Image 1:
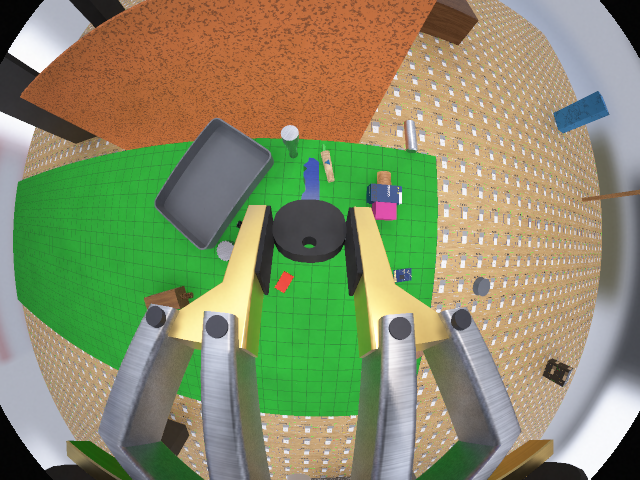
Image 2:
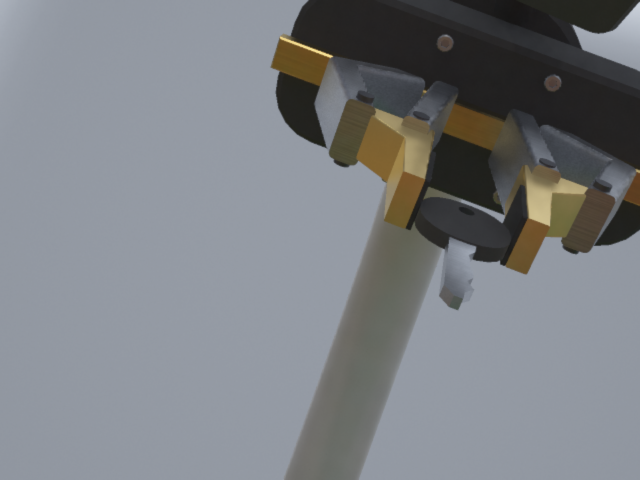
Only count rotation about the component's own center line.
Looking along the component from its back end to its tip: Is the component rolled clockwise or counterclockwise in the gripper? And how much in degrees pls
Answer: 1 degree clockwise

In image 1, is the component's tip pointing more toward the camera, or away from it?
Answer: away
